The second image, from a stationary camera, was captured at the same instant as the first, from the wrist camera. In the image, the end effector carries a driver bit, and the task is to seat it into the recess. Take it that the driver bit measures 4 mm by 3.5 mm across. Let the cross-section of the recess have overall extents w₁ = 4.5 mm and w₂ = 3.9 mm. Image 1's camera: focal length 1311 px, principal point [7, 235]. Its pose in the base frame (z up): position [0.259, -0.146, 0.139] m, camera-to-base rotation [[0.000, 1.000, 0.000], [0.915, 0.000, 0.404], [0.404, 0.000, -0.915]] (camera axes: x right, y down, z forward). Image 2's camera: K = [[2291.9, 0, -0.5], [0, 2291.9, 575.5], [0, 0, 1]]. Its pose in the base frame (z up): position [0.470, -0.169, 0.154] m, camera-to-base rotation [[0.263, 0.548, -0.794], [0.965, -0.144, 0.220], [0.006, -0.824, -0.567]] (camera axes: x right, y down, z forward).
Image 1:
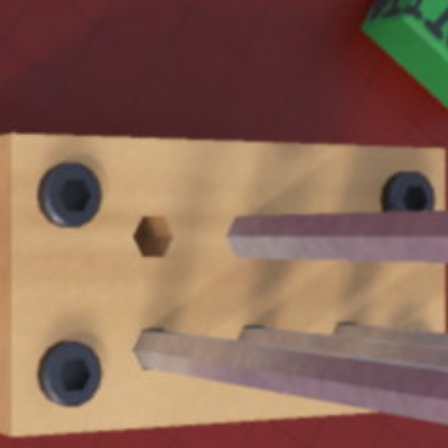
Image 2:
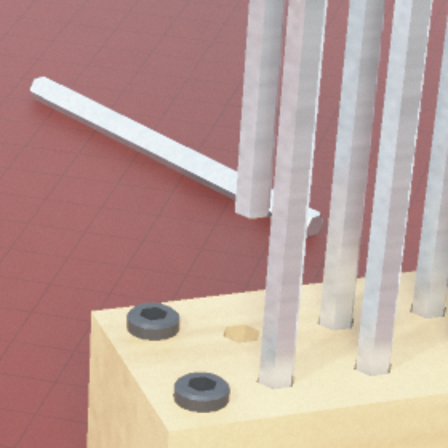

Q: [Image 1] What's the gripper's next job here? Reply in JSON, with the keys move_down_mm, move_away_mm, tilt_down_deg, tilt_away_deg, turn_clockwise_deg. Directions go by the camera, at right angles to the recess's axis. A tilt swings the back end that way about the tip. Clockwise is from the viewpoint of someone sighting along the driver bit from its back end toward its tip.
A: {"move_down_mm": 0.0, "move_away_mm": -0.2, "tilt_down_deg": 0, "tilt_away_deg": 0, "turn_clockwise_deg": 0}

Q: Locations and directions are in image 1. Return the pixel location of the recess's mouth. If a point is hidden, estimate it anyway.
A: [153, 236]

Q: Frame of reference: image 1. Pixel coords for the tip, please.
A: [244, 236]

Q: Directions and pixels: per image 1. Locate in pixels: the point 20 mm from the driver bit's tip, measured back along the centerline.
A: [406, 236]

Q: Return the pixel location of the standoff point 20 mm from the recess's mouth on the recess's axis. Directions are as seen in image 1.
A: [278, 236]

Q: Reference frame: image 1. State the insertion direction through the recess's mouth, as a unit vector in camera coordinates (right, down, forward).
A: [-0.40, 0.00, 0.91]

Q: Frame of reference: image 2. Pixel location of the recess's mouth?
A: [241, 333]

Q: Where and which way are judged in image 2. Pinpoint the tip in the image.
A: [252, 212]

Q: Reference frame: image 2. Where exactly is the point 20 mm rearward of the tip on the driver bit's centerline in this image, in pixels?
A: [265, 34]

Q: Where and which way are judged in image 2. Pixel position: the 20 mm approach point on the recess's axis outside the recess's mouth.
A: [254, 167]

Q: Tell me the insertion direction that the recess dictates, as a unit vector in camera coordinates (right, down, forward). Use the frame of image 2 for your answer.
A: [-0.01, 0.82, 0.57]

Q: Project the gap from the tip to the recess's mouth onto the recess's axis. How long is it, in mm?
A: 14.8 mm

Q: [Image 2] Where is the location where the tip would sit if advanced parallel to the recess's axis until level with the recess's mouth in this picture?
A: [243, 333]

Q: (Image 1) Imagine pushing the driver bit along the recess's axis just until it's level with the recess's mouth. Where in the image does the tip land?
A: [154, 236]
